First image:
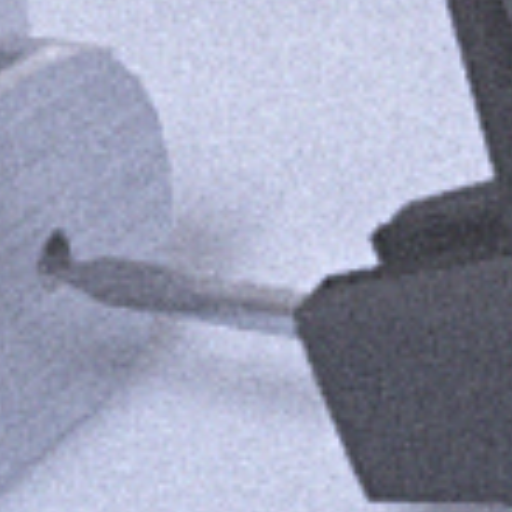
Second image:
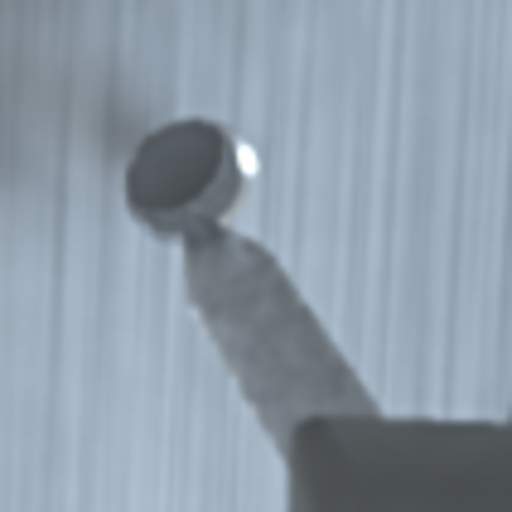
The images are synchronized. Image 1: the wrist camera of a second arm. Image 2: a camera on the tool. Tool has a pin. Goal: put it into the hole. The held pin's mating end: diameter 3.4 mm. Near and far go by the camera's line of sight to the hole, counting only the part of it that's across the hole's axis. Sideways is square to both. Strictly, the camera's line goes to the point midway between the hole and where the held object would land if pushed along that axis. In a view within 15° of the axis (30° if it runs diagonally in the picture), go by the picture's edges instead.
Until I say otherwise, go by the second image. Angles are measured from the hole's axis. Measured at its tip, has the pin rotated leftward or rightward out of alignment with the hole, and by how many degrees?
Rightward, 2.9°
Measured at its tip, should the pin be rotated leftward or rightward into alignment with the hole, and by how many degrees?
Leftward, 2.9°
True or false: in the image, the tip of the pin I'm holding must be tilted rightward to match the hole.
False
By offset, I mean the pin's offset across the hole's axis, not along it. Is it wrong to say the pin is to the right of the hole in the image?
Yes
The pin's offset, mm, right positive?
-0.8 mm
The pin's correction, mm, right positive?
0.8 mm
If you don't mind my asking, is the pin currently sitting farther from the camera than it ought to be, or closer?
farther
